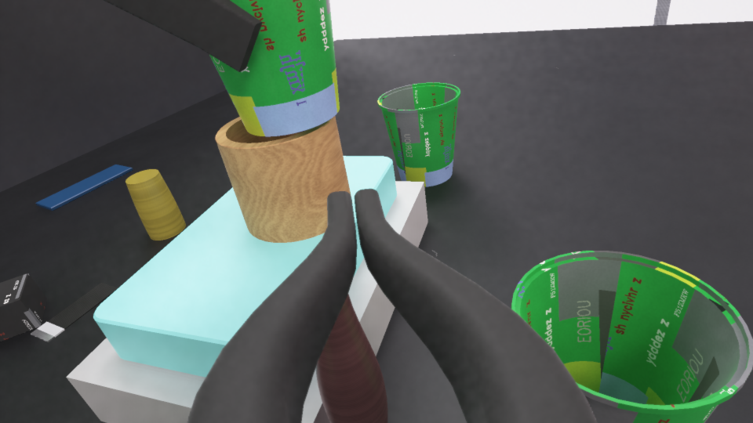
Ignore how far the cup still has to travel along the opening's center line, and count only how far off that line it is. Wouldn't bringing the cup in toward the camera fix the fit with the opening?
No
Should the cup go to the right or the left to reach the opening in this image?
The left
